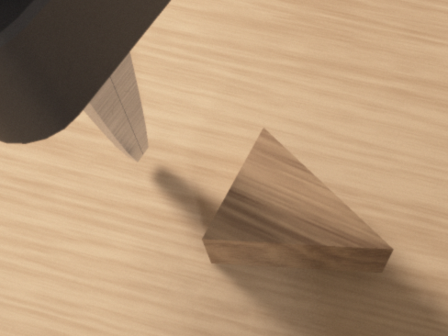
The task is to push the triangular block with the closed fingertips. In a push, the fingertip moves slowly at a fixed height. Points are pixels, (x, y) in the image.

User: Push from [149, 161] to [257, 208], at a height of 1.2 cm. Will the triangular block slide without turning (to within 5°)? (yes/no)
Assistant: yes
